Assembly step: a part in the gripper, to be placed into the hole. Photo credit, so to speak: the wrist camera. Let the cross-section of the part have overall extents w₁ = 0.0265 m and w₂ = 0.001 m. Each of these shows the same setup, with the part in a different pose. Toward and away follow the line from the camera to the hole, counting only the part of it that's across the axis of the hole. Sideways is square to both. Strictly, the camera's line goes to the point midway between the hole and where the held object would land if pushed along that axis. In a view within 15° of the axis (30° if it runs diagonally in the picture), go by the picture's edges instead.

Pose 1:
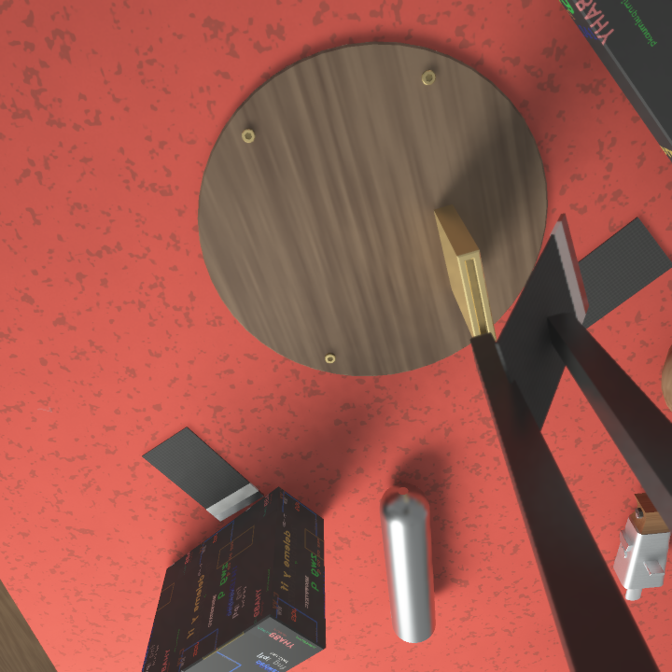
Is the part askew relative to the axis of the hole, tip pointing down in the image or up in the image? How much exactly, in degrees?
11° up
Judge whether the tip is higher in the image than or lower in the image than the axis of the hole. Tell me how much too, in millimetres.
23.7 mm higher

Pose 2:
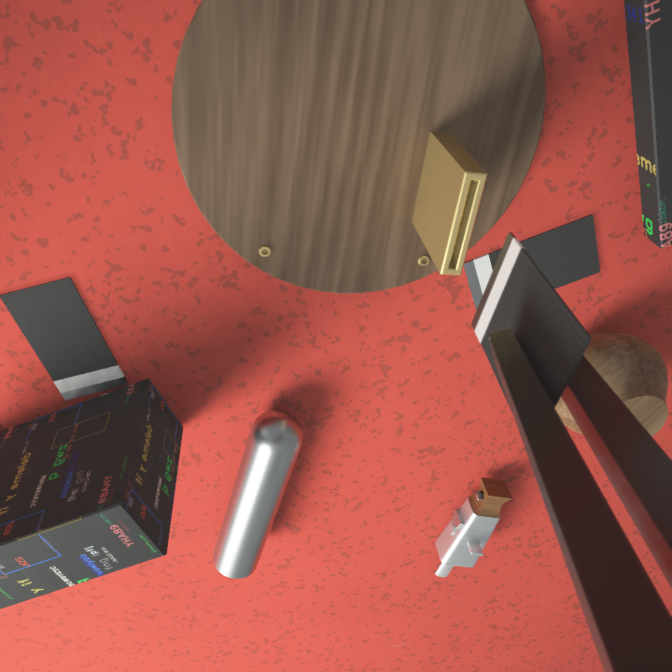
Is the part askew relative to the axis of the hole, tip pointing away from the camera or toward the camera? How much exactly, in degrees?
6° away
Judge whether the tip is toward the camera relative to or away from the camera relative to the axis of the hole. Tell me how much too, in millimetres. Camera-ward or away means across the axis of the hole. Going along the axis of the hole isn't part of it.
1.6 mm away

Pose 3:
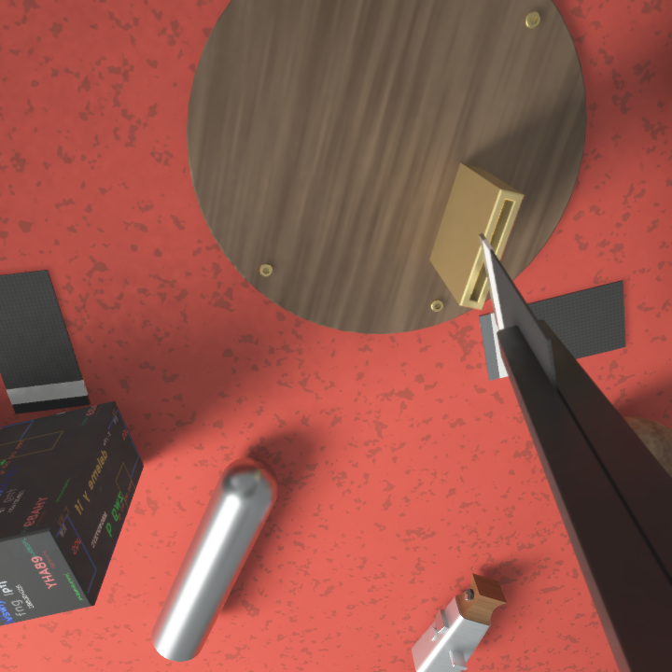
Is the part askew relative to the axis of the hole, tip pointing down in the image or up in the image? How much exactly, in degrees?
6° up
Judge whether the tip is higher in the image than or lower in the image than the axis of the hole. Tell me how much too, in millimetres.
5.6 mm lower
